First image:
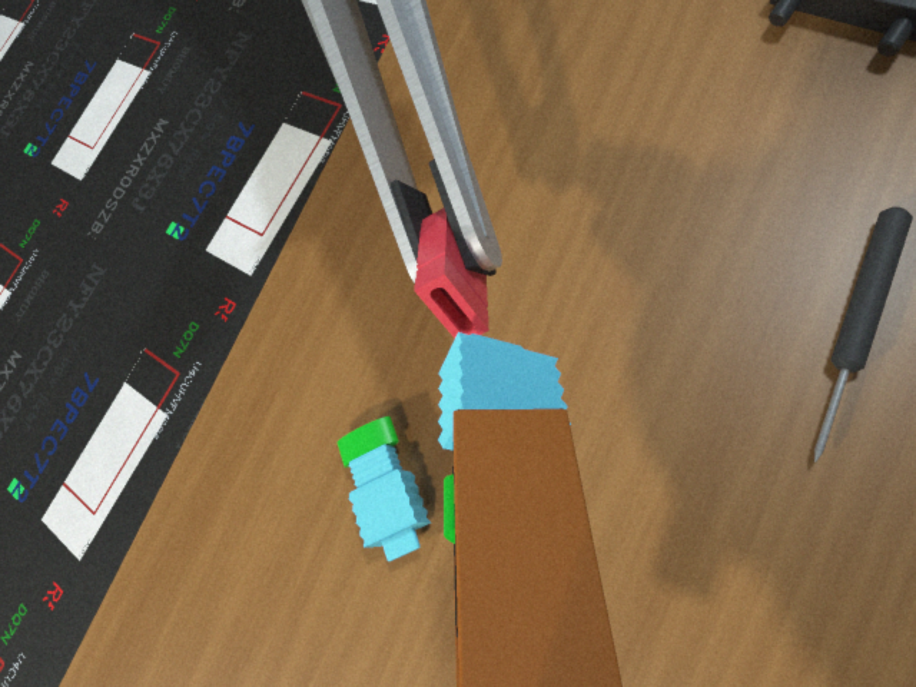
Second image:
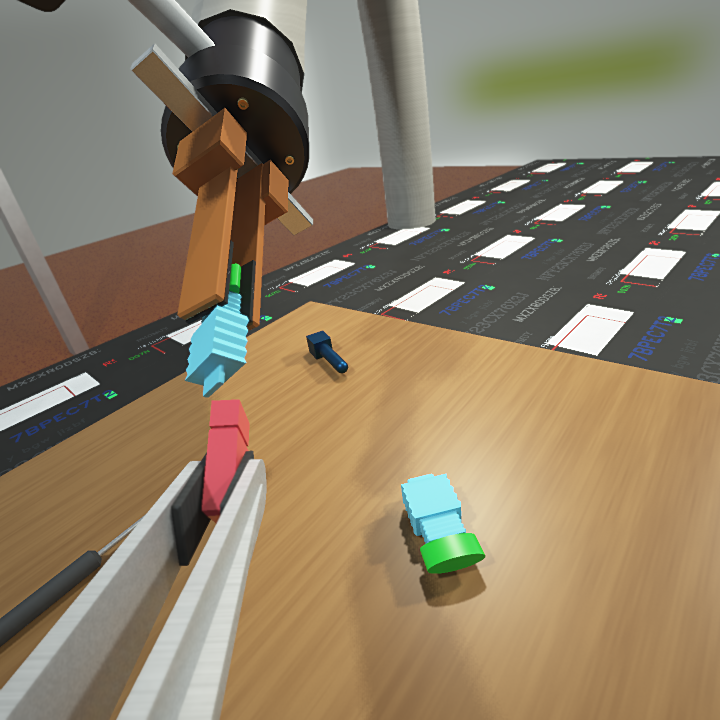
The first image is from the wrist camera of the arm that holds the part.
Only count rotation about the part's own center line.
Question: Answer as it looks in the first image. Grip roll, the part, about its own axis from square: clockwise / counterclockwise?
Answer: clockwise

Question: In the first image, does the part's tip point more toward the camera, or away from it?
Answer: away
